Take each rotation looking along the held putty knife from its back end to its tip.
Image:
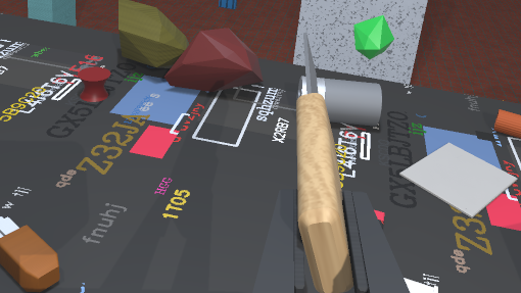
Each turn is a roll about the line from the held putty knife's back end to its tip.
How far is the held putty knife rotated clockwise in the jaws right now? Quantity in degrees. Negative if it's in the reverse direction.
-14.4
